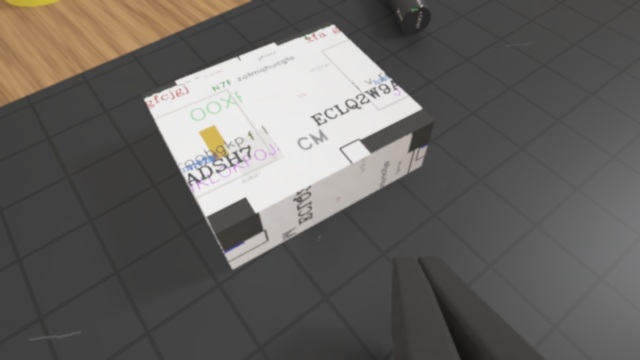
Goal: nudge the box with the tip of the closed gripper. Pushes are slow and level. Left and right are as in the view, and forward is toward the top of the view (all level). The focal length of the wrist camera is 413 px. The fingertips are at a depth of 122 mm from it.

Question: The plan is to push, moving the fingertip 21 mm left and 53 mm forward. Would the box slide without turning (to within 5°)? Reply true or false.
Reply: false
